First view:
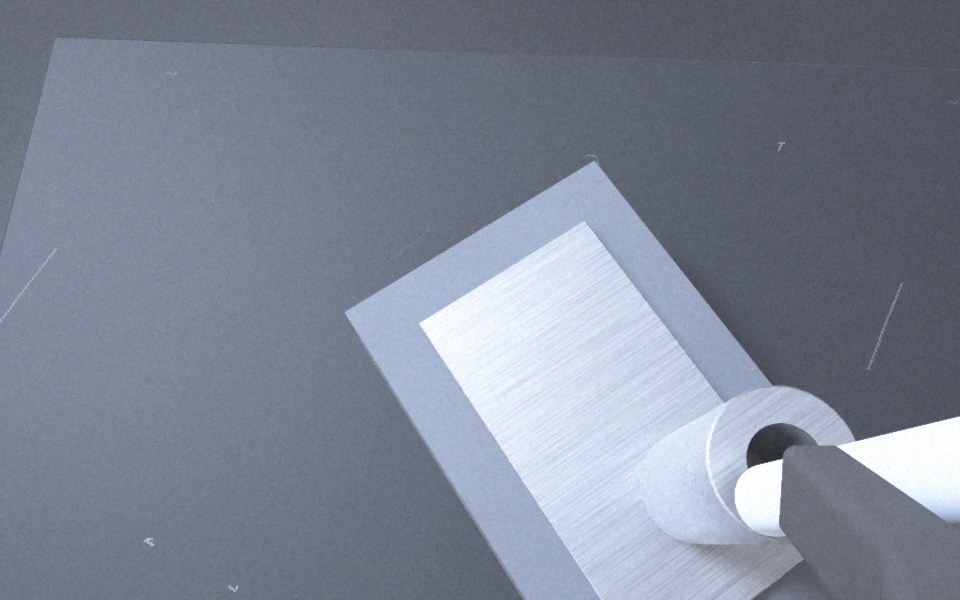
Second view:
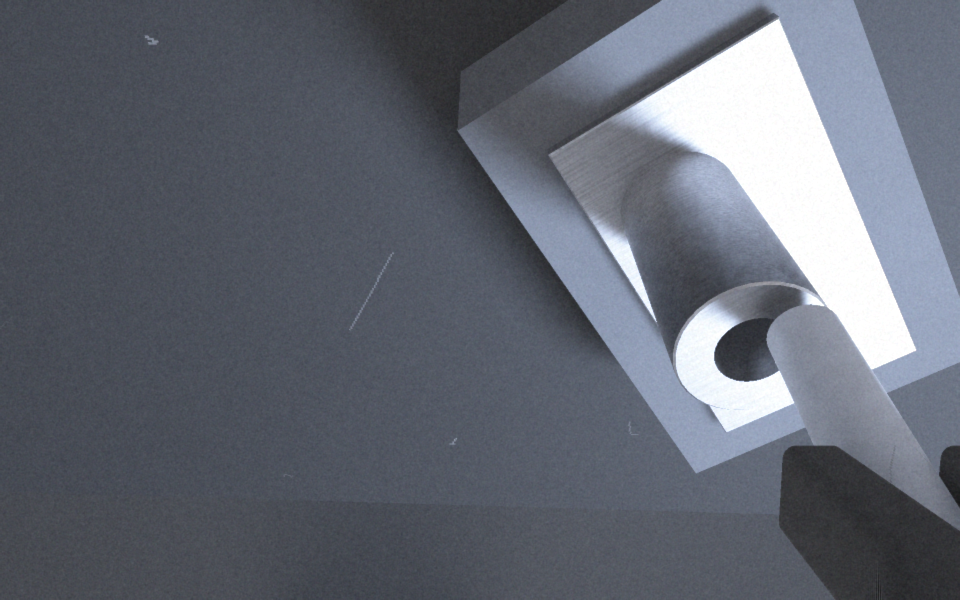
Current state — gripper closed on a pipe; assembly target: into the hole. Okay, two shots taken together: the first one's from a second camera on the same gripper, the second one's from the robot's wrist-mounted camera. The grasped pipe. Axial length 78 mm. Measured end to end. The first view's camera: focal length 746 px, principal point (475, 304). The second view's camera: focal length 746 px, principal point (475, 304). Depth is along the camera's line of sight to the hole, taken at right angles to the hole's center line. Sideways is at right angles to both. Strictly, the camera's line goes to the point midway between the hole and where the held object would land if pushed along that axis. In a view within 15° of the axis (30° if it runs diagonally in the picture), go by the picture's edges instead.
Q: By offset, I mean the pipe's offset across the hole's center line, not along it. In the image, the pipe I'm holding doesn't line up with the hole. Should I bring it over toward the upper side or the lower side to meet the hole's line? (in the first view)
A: upper

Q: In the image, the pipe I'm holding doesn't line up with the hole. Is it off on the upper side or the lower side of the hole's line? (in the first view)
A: lower

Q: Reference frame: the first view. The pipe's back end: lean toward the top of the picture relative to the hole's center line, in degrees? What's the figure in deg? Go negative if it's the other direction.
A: -1

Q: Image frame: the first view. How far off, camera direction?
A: 6 mm too close to the camera.

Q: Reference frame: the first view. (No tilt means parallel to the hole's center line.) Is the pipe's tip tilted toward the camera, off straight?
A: Yes.

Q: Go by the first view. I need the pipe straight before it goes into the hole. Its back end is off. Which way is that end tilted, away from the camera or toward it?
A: Away from the camera.
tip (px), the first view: (769, 499)
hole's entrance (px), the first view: (785, 462)
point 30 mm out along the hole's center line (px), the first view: (873, 438)
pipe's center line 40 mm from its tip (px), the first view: (918, 480)
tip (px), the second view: (803, 334)
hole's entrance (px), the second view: (754, 350)
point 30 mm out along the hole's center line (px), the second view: (822, 483)
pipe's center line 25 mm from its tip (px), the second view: (863, 444)
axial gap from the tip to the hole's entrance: 4 mm
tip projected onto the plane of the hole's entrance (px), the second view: (794, 318)
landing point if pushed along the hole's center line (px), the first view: (759, 501)
